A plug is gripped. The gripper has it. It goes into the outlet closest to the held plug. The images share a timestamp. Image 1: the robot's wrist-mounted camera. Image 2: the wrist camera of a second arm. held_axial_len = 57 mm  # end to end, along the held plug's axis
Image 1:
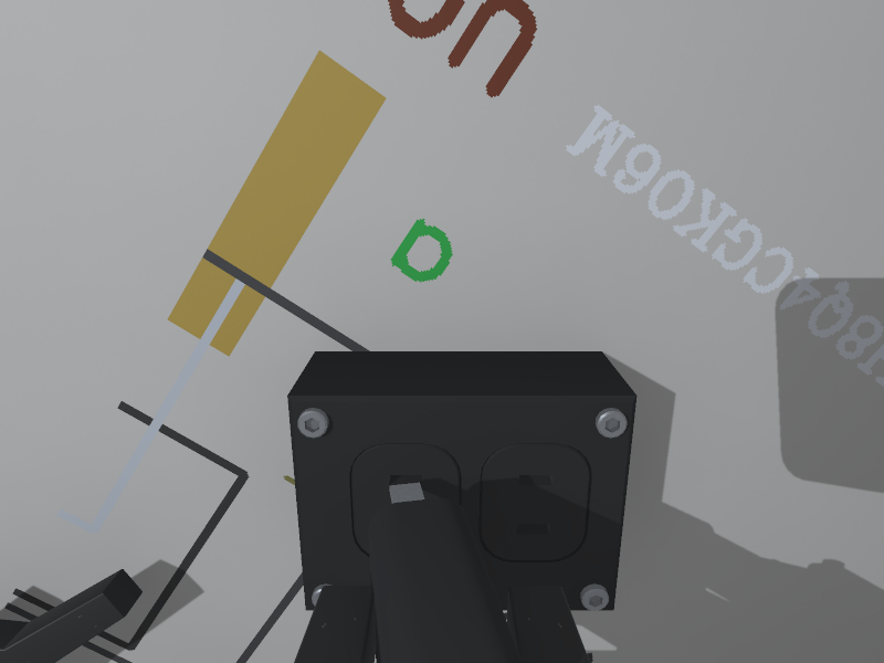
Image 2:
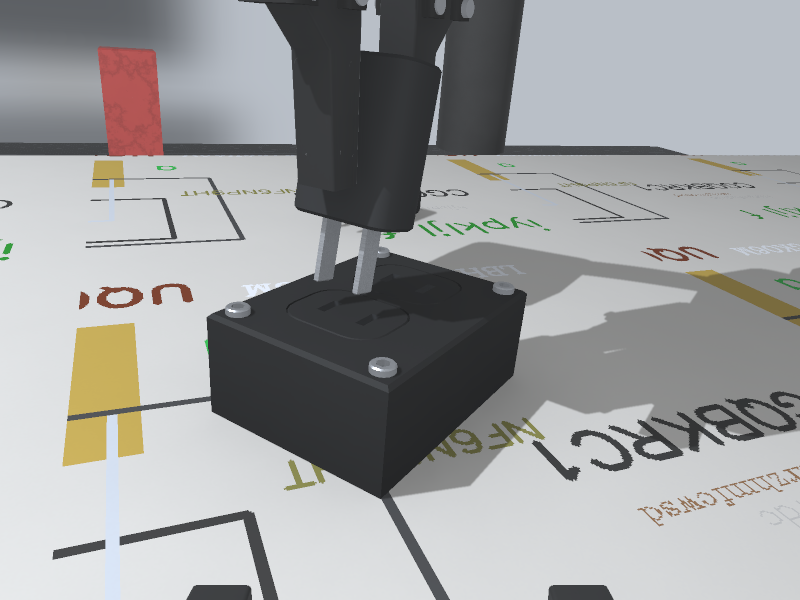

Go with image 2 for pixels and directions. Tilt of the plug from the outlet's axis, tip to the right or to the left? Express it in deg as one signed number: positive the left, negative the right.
6.5
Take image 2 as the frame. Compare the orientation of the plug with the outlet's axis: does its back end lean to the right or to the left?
right
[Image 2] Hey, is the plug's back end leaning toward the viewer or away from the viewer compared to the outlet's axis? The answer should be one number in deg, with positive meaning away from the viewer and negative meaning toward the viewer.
8.7
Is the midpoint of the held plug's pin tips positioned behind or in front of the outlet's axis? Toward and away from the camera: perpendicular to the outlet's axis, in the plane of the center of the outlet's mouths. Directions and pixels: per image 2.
behind
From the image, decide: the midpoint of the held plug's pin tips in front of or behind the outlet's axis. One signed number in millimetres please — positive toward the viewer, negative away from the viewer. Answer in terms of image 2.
-2
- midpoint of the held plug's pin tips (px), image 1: [405, 512]
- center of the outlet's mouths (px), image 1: [406, 505]
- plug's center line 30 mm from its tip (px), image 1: [428, 619]
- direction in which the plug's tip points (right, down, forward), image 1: [-0.19, -0.29, 0.94]
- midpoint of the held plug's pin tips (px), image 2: [342, 286]
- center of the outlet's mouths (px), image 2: [348, 312]
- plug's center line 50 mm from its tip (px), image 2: [373, 88]
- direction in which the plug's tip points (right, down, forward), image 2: [-0.18, 0.95, 0.25]
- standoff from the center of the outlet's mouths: 7 mm
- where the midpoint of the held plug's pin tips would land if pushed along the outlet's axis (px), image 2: [341, 309]
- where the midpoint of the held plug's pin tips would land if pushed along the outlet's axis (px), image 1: [406, 495]
